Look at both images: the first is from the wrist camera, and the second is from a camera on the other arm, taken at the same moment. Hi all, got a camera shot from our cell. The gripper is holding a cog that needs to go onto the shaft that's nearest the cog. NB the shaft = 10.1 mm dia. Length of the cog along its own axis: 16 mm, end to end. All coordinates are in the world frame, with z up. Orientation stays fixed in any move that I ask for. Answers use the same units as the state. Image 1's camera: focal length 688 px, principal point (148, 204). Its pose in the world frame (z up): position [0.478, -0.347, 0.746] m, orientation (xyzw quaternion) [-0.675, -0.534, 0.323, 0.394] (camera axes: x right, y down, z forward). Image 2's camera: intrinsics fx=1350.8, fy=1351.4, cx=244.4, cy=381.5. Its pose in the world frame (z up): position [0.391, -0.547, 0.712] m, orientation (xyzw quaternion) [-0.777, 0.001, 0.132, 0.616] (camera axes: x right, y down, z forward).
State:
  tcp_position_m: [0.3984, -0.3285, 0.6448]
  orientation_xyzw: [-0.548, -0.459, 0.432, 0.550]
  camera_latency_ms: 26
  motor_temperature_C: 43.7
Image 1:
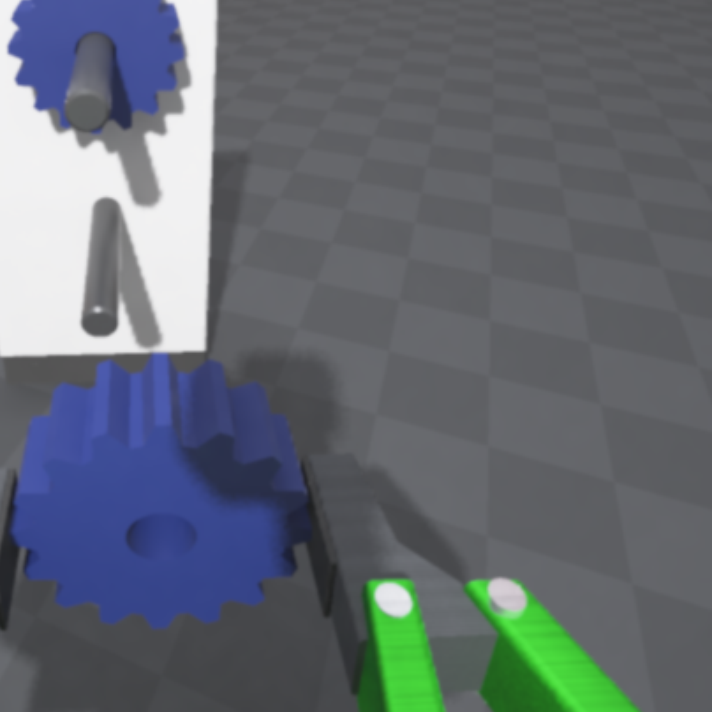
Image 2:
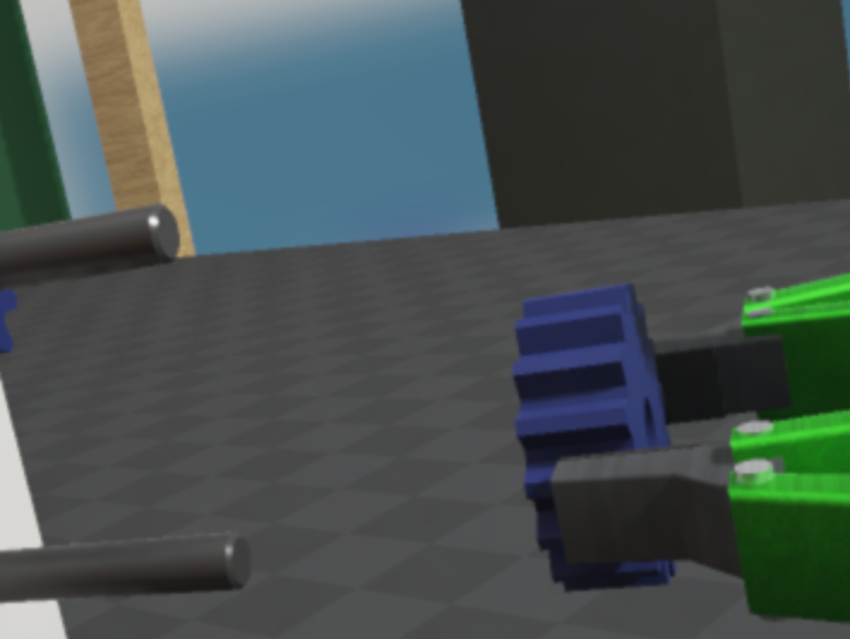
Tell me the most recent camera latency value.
26 ms

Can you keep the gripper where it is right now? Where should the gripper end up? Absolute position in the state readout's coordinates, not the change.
[0.3984, -0.3285, 0.6448]
